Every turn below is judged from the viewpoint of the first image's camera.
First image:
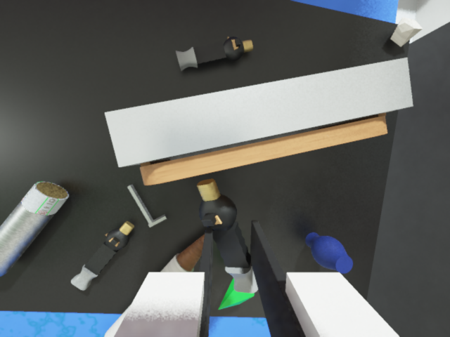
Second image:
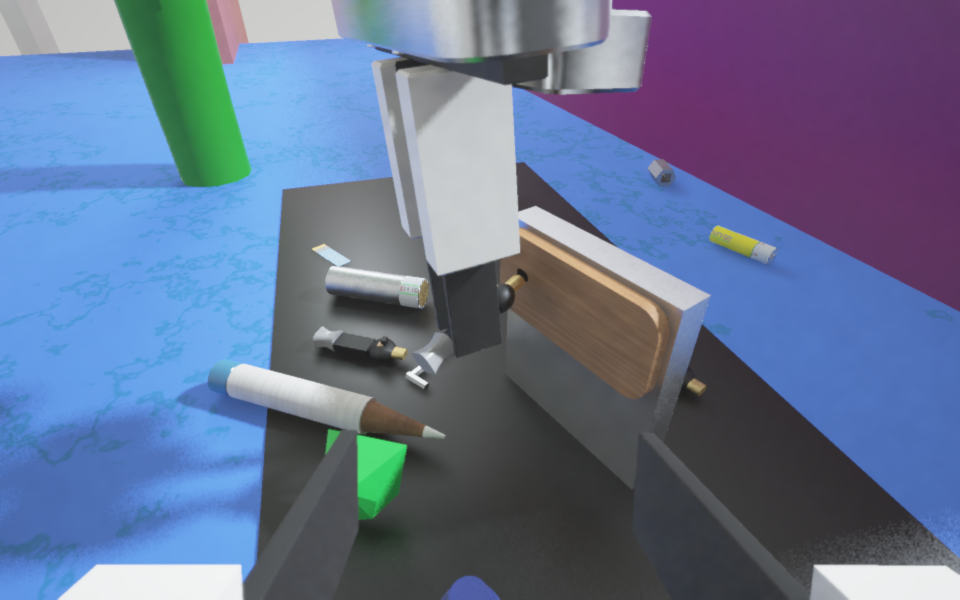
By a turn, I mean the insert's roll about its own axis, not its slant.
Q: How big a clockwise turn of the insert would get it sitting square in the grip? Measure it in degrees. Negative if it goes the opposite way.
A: -21
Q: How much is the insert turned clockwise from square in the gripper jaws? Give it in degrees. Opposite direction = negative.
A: +21
